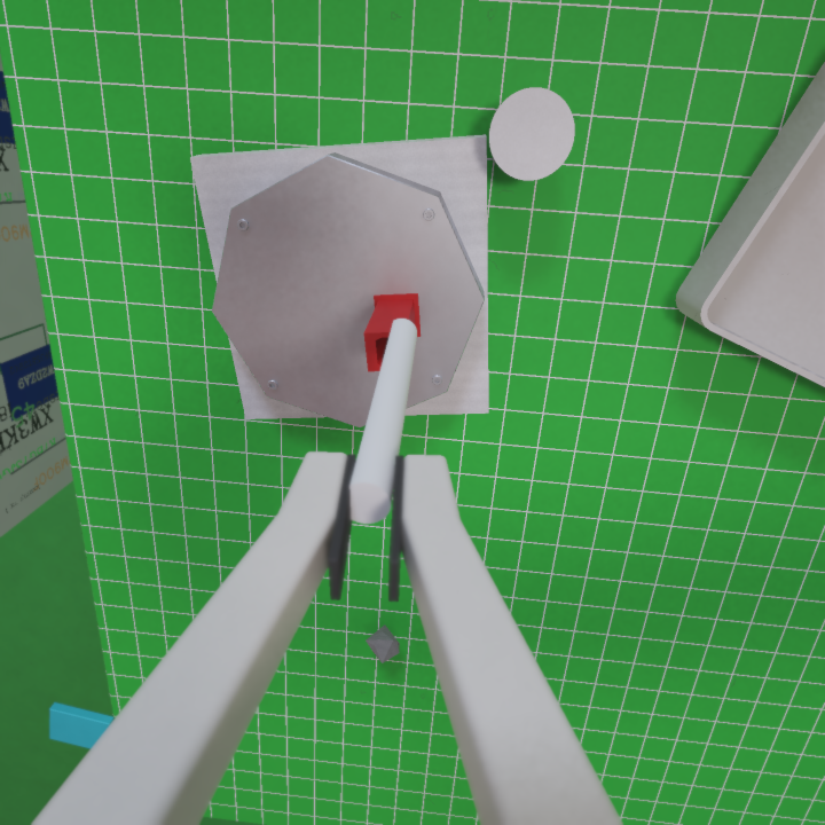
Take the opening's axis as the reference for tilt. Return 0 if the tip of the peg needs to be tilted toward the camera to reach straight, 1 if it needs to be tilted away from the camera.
1
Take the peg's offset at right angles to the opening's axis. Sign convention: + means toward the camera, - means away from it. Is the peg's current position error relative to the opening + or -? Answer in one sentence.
The error is +.
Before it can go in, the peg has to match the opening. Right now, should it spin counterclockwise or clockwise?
counterclockwise
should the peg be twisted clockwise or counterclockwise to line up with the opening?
counterclockwise
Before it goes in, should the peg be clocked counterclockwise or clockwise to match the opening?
counterclockwise
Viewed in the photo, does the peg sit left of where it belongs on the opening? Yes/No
No
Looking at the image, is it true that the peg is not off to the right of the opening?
No
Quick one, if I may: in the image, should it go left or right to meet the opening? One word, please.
left
